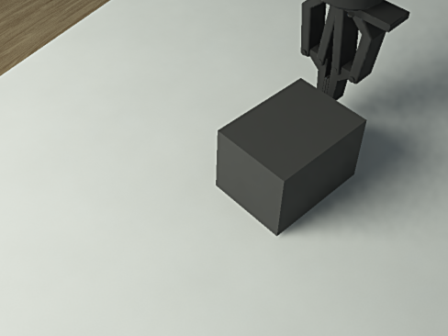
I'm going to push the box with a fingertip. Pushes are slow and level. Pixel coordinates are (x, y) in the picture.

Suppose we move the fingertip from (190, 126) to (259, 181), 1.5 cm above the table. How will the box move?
It slides, and turns counterclockwise by about 45° (seen from above).
